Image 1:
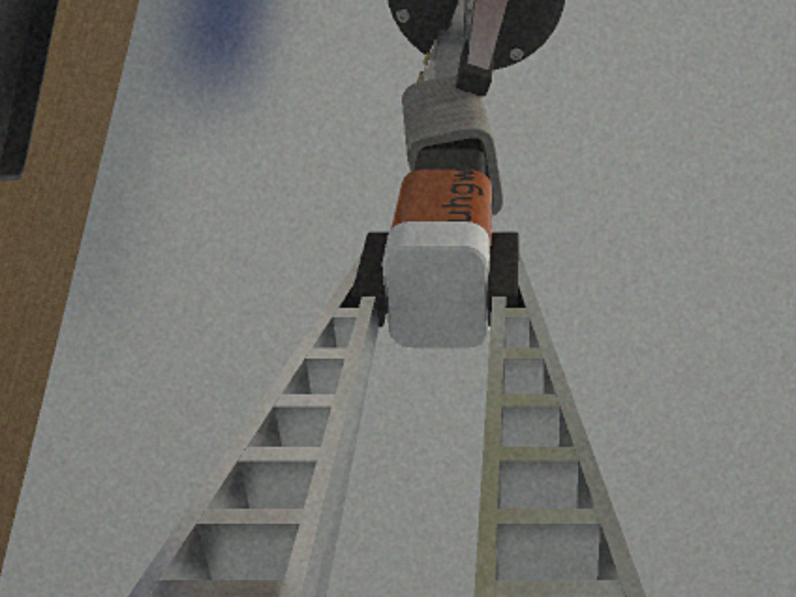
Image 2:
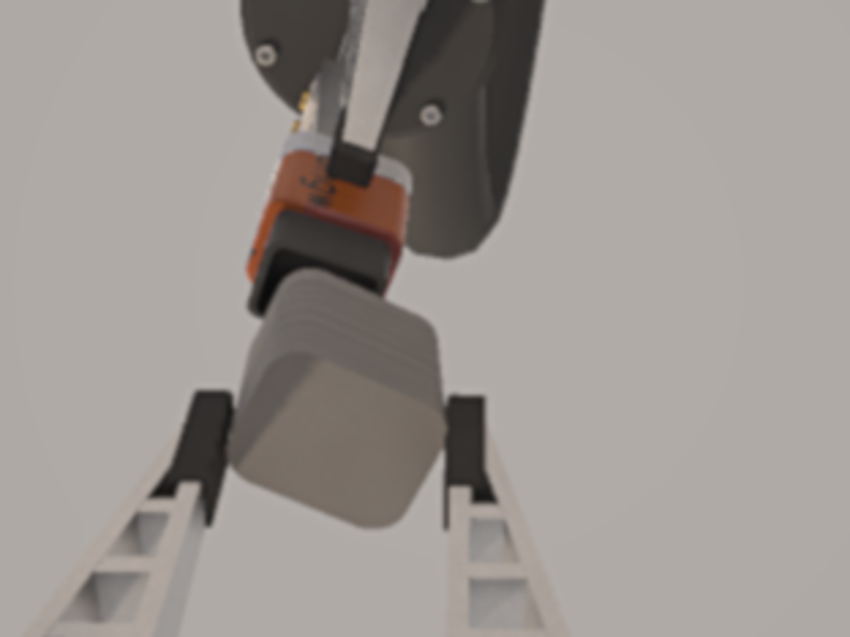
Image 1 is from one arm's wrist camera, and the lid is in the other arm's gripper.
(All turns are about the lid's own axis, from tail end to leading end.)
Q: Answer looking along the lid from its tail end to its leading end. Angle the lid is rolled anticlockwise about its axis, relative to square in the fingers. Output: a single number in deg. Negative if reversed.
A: -27
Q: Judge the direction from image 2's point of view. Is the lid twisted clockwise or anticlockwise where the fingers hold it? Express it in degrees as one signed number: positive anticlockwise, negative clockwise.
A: -27
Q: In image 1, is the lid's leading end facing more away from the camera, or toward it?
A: Toward
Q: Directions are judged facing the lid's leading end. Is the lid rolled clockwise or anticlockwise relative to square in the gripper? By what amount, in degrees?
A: Anticlockwise, 27°
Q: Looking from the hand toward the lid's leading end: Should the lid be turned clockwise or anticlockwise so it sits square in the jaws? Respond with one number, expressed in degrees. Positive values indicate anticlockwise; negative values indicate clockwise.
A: 27
